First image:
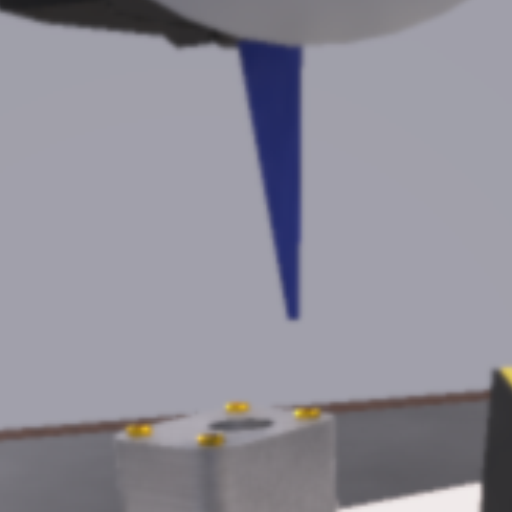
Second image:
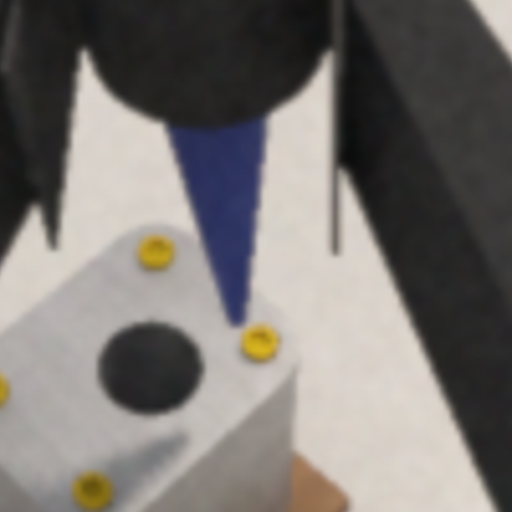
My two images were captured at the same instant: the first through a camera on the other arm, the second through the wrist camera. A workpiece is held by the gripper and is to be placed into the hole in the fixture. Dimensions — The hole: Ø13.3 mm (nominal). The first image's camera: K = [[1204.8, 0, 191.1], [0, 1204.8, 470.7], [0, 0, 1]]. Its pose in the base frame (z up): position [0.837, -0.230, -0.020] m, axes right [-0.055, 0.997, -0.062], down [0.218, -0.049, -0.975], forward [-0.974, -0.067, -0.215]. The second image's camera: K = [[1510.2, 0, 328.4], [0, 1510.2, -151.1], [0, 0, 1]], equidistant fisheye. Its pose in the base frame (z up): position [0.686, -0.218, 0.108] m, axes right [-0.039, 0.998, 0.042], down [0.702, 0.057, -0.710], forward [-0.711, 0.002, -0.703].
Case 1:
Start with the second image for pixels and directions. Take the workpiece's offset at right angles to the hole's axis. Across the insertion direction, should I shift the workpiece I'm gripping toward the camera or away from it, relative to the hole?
I should shift it away from the camera.
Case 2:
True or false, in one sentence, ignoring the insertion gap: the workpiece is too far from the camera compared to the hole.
False, it is not too far from the camera.
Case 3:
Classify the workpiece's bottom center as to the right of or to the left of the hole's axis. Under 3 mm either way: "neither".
Right
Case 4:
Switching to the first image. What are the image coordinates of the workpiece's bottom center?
[293, 319]
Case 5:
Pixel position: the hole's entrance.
[241, 424]
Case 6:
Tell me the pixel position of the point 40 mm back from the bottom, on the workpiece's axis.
[274, 99]
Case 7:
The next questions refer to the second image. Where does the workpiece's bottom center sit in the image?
[237, 318]
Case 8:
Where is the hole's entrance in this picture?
[150, 368]
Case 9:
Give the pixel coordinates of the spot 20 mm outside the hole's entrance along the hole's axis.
[140, 292]
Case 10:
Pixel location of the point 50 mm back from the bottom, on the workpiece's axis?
[208, 39]
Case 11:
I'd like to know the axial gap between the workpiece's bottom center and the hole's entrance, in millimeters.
20.1 mm
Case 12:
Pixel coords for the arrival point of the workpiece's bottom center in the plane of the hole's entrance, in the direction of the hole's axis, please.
[238, 393]
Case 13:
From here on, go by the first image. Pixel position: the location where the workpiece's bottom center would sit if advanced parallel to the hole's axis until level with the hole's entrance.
[298, 424]
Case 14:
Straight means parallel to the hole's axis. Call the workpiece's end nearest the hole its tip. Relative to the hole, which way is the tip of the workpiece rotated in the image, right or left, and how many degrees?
Right, 2 degrees
